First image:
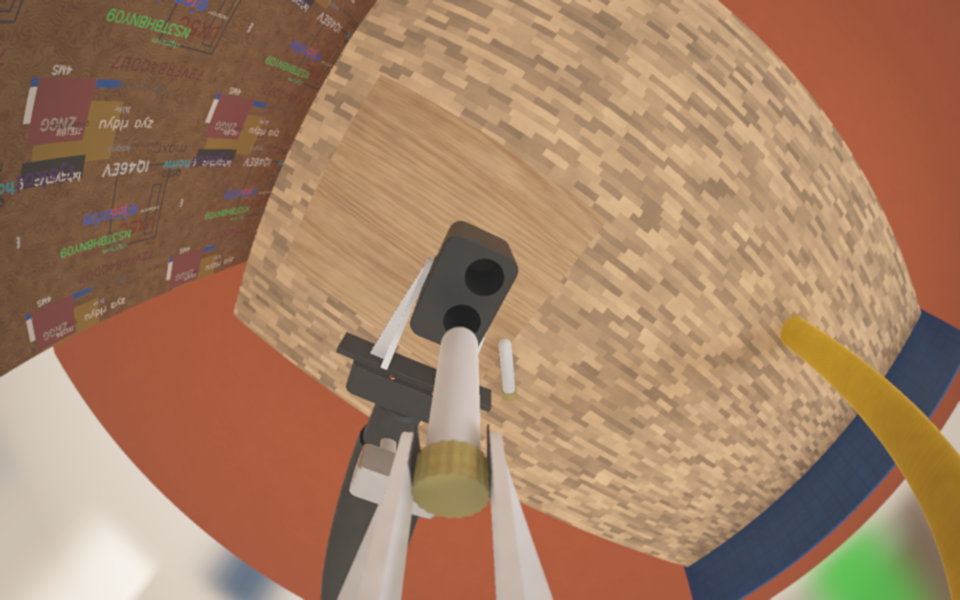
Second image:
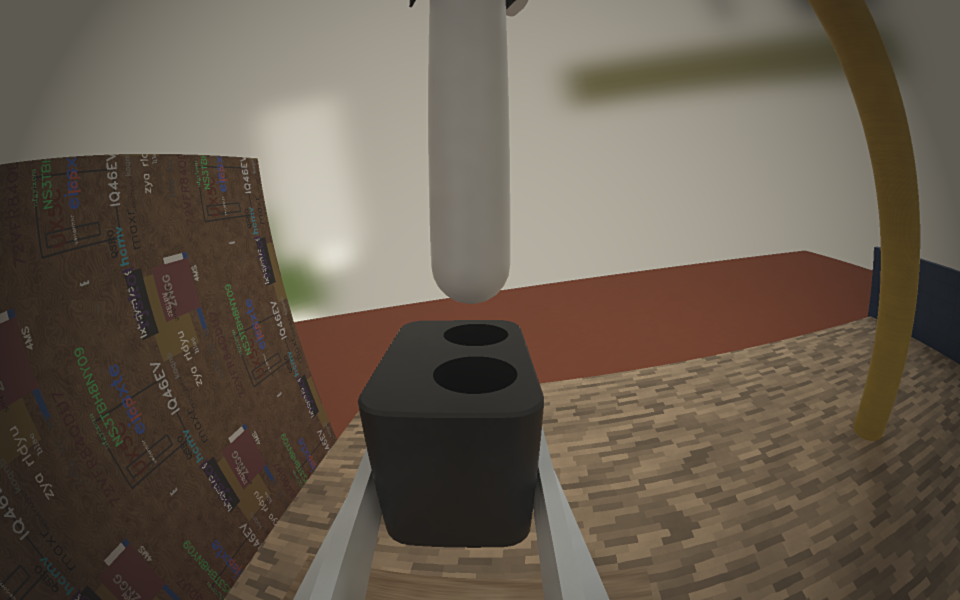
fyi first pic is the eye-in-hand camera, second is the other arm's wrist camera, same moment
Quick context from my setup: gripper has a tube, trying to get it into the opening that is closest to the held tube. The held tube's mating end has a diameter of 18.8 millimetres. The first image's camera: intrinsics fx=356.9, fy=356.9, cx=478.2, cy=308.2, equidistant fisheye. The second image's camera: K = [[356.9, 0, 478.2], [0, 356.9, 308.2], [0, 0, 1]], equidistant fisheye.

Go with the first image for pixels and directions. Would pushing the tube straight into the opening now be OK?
Yes. It's lined up and straight, so push it straight in.
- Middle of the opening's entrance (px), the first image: (461, 321)
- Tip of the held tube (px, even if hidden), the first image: (460, 337)
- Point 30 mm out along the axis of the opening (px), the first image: (460, 347)
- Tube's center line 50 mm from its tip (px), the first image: (456, 394)
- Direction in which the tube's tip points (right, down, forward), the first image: [-0.02, -0.40, 0.92]
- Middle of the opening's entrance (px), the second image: (475, 373)
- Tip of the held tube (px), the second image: (471, 301)
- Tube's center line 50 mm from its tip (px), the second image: (468, 95)
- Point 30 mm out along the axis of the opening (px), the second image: (473, 258)
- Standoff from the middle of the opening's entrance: 19 mm
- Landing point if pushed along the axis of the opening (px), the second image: (472, 373)
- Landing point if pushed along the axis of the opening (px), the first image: (460, 321)

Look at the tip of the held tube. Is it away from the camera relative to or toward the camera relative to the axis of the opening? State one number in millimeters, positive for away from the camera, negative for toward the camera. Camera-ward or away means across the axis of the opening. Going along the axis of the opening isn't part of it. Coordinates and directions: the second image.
0

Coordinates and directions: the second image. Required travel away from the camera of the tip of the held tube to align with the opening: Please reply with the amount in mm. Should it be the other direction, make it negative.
0
